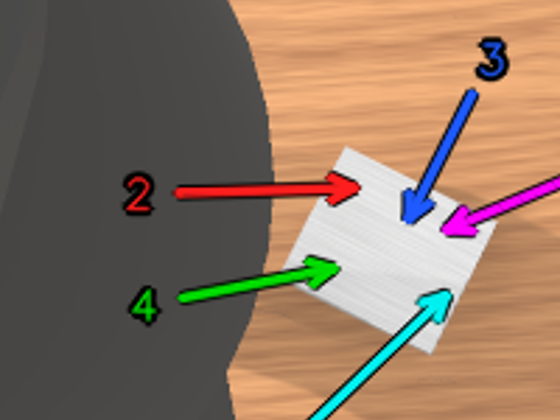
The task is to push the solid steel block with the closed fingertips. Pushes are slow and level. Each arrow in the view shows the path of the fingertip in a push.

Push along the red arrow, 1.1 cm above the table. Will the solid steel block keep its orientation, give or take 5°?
No.

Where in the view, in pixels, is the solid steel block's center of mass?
(389, 254)

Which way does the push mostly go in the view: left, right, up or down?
right

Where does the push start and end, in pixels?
From (178, 192) to (353, 188)
